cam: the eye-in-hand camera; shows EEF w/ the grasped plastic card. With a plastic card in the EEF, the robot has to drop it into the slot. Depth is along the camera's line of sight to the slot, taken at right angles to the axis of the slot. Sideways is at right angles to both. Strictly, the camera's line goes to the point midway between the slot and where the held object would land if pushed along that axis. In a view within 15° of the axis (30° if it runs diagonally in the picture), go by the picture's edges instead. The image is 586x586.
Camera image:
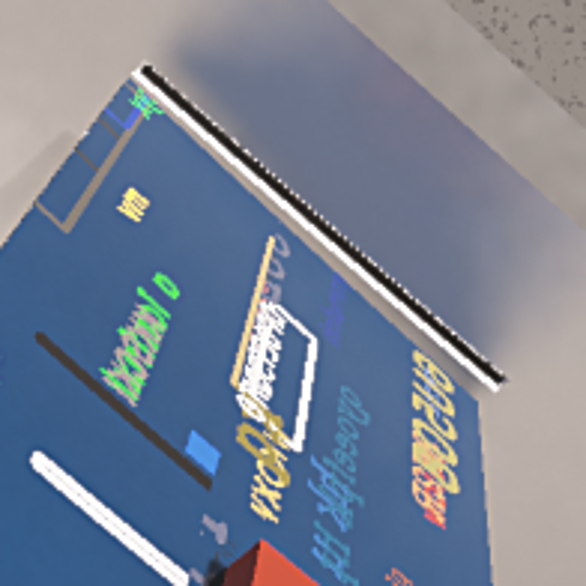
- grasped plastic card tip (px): (305, 247)
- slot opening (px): (322, 229)
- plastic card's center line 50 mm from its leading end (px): (260, 475)
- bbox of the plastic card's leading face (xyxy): [133, 85, 469, 397]
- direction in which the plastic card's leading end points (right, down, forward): [0.00, -0.29, 0.96]
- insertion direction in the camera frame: [0.12, -0.28, 0.95]
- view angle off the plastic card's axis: 22°
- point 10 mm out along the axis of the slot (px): (305, 261)
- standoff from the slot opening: 3.8 mm
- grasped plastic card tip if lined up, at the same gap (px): (316, 241)
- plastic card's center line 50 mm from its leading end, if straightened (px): (184, 468)
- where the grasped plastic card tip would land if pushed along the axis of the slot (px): (312, 236)
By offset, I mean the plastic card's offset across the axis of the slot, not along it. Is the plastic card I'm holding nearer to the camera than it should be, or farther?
It's farther than it should be.
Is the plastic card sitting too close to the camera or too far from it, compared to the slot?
Too far
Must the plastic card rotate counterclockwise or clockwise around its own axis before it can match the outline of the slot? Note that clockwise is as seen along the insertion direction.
counterclockwise
